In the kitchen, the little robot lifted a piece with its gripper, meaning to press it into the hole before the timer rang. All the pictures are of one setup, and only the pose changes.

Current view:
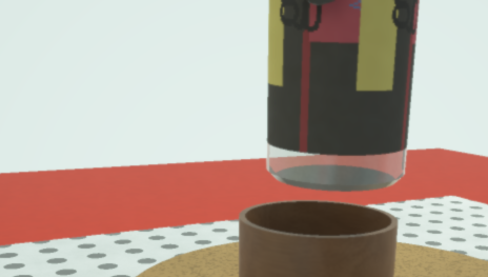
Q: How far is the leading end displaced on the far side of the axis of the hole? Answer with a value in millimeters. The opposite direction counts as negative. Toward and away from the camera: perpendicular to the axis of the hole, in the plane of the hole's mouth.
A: -9

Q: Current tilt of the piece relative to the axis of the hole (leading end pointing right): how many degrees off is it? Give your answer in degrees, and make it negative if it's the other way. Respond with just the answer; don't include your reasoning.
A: 0

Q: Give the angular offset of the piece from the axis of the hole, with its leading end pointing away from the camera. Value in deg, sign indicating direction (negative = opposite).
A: +3
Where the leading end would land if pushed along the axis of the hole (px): (332,224)

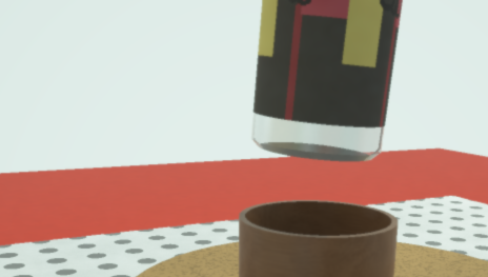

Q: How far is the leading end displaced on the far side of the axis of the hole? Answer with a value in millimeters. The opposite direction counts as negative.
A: +2

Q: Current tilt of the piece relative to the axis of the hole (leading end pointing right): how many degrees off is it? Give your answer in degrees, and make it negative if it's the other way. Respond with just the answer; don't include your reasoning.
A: -4

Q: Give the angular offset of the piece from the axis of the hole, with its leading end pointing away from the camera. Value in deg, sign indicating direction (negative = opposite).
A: 0
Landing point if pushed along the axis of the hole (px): (312,215)

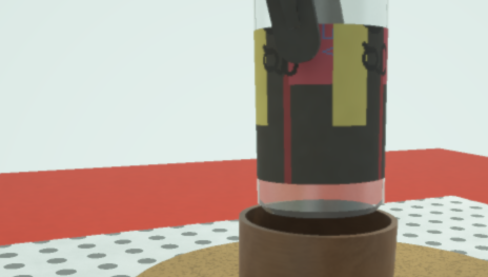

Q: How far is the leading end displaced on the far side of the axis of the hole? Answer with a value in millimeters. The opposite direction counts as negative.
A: +3

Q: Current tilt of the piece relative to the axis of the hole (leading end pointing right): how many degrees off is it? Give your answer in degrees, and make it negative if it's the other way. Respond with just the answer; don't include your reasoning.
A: +2

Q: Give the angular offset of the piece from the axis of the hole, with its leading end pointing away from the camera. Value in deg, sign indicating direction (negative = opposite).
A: -3
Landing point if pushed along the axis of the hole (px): (320,214)

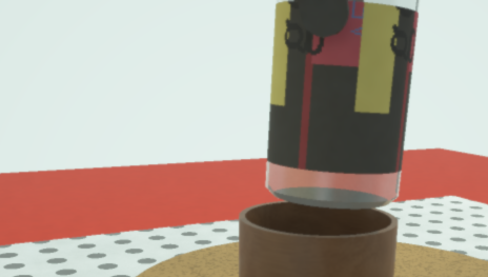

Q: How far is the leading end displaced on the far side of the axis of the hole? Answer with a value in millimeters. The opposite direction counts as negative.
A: -4

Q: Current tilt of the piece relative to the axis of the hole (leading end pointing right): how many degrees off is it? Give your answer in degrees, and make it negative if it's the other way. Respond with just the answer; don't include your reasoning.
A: -2

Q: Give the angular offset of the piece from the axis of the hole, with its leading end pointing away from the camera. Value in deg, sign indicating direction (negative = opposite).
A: -2
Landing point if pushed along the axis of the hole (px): (329,220)

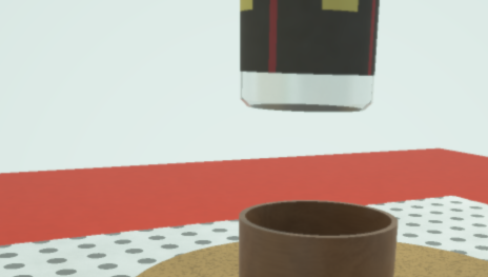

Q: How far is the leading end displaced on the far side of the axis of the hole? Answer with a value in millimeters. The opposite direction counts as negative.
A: +1

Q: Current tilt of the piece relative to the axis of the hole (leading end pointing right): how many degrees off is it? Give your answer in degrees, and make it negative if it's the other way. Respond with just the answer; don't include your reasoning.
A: 0

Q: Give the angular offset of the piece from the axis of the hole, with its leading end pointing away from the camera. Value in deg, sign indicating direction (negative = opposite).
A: 0
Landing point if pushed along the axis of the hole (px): (302,215)

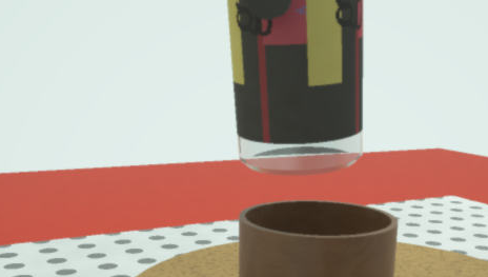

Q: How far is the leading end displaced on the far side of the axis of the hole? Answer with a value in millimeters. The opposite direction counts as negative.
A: +10

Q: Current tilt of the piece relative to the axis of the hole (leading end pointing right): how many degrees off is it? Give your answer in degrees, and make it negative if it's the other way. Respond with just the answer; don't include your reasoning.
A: +4

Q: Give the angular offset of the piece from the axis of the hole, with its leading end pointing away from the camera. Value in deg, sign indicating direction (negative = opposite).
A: +7
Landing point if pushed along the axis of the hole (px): (299,207)

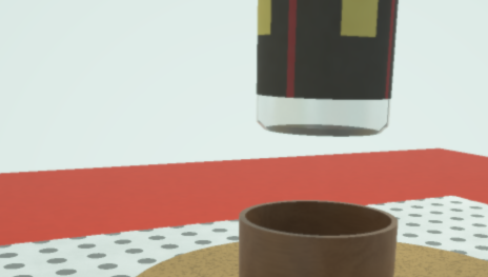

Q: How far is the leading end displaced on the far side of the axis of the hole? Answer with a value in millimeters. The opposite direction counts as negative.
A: 0

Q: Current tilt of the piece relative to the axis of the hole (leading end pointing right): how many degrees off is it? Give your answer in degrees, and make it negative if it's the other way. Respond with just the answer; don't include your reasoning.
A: 0

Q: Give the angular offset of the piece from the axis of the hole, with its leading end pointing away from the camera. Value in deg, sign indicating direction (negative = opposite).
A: 0
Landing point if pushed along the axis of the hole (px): (318,216)

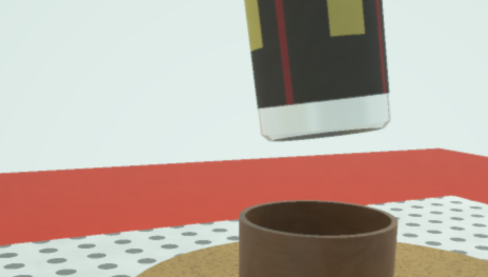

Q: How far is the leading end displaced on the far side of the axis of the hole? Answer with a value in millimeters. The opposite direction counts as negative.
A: +2

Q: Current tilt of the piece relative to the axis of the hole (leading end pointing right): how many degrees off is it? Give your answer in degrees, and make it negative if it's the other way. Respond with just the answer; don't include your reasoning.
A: +8

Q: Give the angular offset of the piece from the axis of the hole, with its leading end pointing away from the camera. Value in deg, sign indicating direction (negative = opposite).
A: -3
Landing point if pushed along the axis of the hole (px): (322,215)
